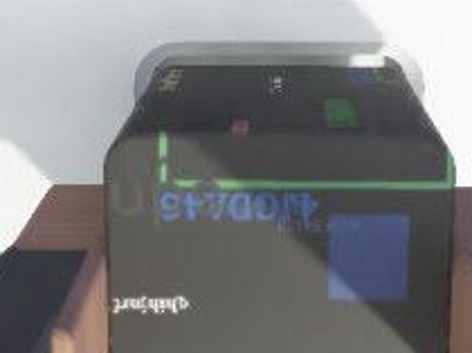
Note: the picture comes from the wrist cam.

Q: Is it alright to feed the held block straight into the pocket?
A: Yes. It's lined up and straight, so slide it straight in.
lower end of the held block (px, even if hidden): (278, 190)
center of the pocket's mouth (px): (278, 182)
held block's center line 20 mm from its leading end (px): (278, 243)
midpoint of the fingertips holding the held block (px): (278, 244)
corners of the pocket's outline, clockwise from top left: (148, 57), (409, 57), (402, 301), (154, 300)
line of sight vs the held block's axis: 16.5°
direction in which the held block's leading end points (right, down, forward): [0.02, -0.19, 0.98]
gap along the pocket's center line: 3.9 mm
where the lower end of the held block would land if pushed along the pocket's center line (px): (278, 181)
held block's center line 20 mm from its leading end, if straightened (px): (278, 247)
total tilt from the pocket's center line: 1.2°
